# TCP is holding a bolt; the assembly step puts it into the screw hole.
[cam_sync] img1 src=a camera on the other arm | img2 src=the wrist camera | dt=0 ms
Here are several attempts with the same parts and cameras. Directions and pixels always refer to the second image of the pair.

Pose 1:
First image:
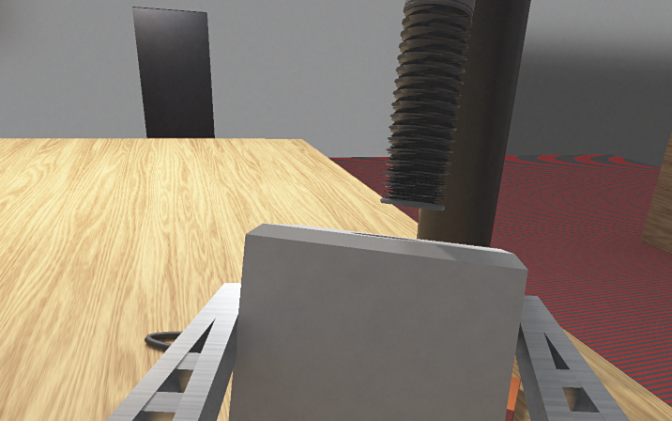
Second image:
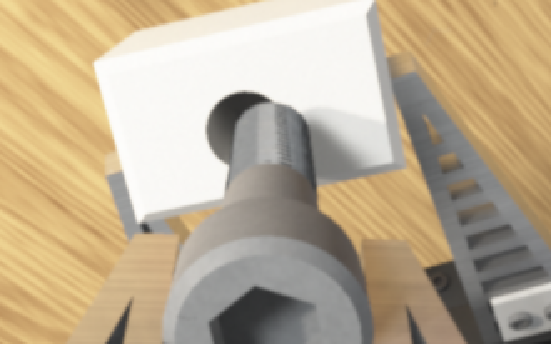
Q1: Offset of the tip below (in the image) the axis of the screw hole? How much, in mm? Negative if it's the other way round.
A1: -0.3
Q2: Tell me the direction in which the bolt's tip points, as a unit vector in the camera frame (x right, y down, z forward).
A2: [0.06, -0.34, 0.94]
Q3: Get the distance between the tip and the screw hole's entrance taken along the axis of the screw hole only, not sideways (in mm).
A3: 5.8

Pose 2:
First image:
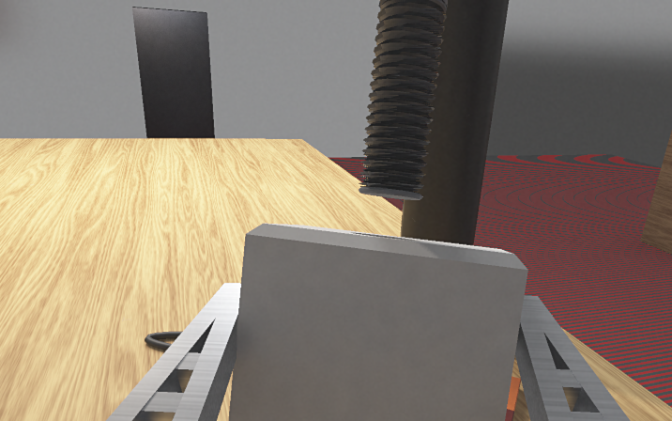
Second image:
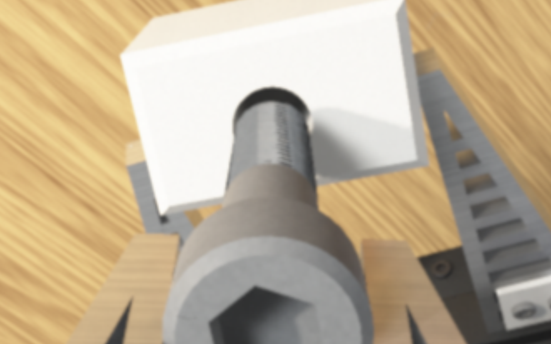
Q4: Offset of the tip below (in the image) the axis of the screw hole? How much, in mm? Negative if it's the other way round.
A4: 0.0
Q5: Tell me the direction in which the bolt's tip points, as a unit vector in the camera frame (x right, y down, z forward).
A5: [0.06, -0.34, 0.94]
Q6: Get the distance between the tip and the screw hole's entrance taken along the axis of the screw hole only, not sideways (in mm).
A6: 7.3
